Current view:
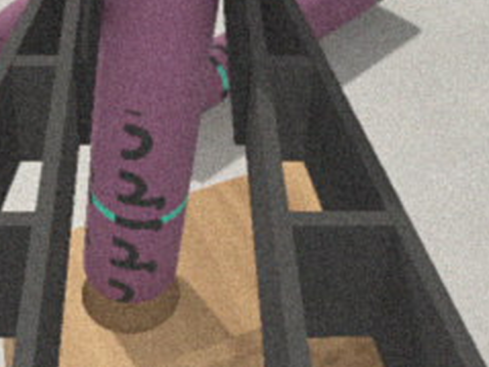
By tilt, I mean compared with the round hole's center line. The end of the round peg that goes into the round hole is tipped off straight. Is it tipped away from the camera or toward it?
away

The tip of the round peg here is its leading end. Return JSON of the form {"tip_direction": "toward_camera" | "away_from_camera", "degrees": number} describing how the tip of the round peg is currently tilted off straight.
{"tip_direction": "away_from_camera", "degrees": 8.2}

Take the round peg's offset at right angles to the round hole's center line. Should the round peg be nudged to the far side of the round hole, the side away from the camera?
No

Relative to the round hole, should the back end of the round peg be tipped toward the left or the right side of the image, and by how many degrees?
Toward the left side, 4.6 degrees
